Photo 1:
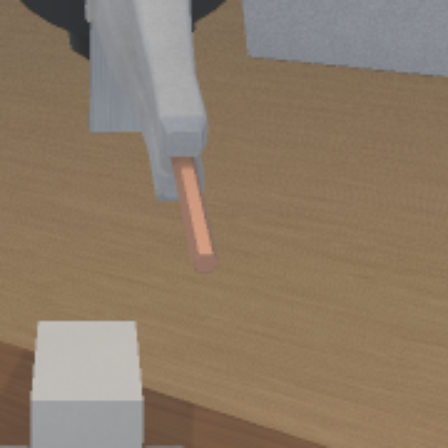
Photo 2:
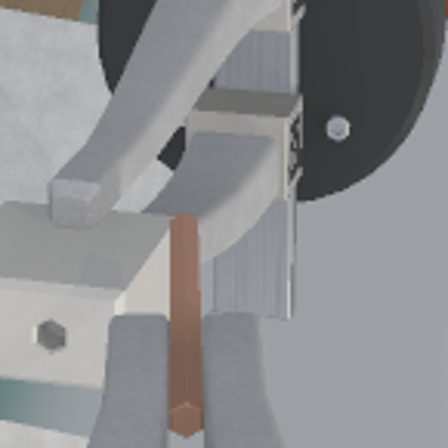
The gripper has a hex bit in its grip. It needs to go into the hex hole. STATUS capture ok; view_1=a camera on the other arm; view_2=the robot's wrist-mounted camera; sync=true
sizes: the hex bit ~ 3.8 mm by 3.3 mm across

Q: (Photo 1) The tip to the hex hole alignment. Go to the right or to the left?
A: left

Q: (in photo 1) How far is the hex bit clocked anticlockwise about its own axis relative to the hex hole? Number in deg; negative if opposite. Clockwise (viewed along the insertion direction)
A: 0

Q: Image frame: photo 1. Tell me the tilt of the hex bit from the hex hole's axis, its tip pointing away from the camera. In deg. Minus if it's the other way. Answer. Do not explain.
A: 15

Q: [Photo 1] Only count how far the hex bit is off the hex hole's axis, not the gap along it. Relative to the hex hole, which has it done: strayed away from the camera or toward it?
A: toward

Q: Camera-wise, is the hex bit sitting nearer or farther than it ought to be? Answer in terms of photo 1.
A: nearer

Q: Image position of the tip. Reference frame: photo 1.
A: (205, 264)

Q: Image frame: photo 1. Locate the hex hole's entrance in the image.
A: (87, 381)

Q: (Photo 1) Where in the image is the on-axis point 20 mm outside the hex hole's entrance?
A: (87, 328)

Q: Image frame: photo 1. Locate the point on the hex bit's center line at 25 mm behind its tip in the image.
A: (186, 175)

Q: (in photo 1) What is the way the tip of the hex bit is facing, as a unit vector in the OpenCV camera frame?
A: [0.04, 0.49, -0.87]

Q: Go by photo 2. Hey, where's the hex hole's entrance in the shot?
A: (49, 336)

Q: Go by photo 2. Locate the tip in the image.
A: (184, 226)

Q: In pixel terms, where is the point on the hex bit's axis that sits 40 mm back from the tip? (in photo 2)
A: (185, 394)

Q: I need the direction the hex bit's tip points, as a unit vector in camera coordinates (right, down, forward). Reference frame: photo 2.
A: [-0.03, -0.24, 0.97]

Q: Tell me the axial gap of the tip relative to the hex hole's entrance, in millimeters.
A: 0.5 mm

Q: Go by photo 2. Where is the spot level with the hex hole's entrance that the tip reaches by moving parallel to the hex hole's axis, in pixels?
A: (185, 224)

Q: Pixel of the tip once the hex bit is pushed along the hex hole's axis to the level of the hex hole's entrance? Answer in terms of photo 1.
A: (205, 265)

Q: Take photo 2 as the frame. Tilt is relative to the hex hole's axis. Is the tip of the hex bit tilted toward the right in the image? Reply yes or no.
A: no

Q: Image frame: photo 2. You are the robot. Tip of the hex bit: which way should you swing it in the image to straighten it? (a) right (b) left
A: a
